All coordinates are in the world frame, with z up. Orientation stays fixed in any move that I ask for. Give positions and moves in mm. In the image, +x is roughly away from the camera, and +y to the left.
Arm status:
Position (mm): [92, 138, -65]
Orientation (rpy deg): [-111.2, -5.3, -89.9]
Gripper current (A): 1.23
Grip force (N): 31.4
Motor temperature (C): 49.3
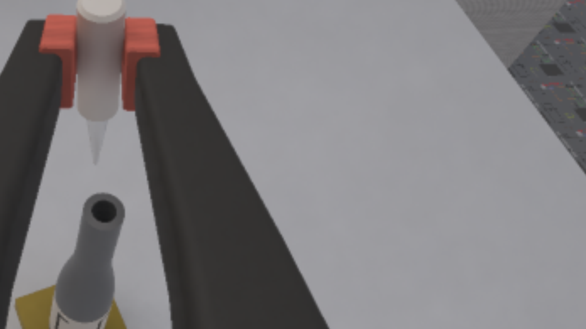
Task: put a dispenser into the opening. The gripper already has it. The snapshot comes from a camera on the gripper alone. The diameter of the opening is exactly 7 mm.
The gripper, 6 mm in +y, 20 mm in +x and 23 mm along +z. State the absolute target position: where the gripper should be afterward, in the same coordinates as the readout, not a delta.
[112, 144, -42]

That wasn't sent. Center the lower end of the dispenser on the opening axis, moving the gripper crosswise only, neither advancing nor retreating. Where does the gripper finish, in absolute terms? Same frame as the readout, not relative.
[82, 134, -65]
